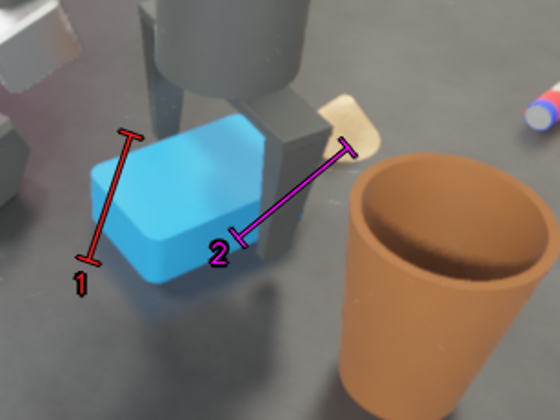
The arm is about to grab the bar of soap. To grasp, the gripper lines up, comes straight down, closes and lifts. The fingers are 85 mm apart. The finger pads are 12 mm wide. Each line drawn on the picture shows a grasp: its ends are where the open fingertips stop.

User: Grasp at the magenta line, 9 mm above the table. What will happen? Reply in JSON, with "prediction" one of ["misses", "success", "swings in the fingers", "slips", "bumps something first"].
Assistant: {"prediction": "bumps something first"}
